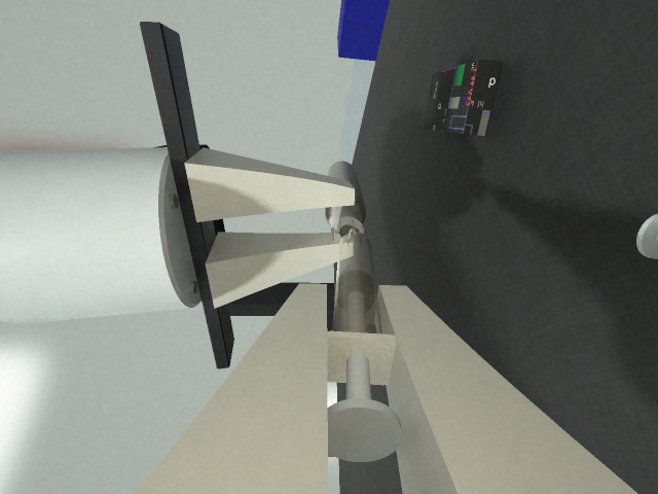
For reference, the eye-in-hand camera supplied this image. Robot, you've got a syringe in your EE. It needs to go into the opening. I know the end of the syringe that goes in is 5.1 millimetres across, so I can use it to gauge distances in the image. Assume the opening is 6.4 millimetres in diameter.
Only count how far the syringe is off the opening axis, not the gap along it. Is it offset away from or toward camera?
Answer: Toward

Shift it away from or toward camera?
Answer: Away

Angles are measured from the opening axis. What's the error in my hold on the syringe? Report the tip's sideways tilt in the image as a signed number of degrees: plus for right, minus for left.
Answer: 3°

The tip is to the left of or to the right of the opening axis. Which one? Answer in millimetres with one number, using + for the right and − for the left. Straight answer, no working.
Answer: 2.6

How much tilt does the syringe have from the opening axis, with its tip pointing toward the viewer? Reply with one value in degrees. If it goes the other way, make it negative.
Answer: -1

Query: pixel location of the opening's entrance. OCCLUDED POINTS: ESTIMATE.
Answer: (347,232)

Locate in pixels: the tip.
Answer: (354,232)

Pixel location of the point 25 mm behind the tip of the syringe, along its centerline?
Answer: (355,265)

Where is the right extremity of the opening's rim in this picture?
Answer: (355,231)

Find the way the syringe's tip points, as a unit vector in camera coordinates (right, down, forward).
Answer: [0.03, -0.43, 0.90]

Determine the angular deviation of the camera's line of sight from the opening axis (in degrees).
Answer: 23

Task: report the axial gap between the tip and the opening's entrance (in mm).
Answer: 5.9

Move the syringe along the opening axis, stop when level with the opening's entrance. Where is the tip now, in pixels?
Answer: (353,226)

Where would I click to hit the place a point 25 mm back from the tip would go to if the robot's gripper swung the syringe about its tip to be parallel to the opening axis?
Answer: (359,265)
